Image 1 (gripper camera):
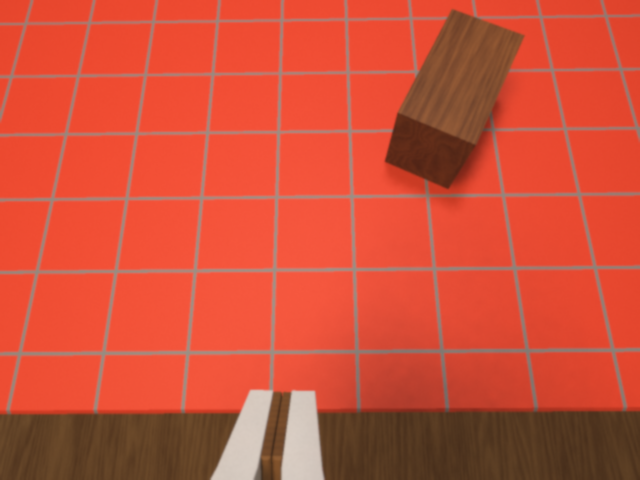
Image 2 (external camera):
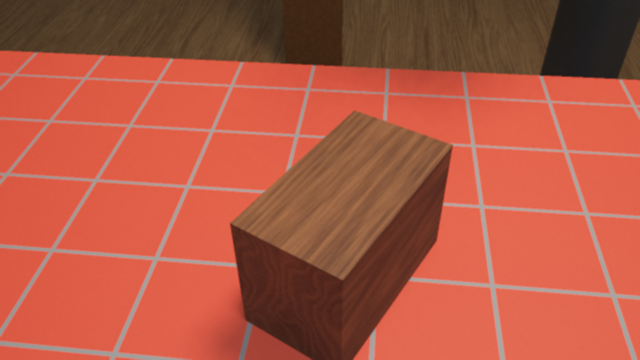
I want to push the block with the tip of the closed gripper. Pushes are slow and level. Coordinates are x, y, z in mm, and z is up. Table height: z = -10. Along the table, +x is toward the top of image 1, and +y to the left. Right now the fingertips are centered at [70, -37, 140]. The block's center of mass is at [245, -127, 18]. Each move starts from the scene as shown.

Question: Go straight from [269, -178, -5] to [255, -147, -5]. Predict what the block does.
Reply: It slides, and turns counterclockwise by about 15° (seen from above).

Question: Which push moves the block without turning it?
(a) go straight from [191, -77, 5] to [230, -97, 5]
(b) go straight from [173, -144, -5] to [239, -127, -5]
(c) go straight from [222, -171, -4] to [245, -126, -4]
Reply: (c)

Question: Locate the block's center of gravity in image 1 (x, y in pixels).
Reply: [450, 102]

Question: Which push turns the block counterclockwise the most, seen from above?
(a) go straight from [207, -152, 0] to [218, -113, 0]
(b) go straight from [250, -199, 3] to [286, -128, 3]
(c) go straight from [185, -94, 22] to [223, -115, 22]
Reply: (b)

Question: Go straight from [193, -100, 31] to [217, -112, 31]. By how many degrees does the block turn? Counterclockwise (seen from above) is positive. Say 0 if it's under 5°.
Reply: 0

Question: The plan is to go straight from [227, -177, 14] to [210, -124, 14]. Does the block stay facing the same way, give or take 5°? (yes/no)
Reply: no
